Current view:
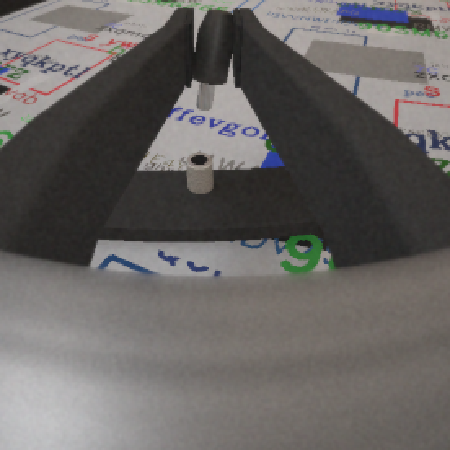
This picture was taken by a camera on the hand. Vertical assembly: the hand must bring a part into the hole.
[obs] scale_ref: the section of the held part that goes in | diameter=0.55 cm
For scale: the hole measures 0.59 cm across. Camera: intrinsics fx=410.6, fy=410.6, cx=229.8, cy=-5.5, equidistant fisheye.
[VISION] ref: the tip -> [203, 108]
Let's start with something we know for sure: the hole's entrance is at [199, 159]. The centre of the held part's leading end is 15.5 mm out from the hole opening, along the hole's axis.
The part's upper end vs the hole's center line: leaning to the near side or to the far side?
Far side
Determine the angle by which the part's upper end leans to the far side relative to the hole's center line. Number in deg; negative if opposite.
9
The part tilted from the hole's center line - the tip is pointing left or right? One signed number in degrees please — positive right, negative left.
-11
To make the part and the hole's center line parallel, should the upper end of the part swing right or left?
Left
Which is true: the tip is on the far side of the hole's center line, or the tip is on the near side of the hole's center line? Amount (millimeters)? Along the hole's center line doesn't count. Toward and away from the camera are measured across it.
8 mm to the far side
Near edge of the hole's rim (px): [199, 165]
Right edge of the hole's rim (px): [208, 159]
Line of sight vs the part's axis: 69 degrees
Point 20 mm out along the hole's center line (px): [197, 110]
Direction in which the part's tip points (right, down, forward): [-0.17, 0.98, 0.09]
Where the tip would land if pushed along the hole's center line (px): [204, 145]
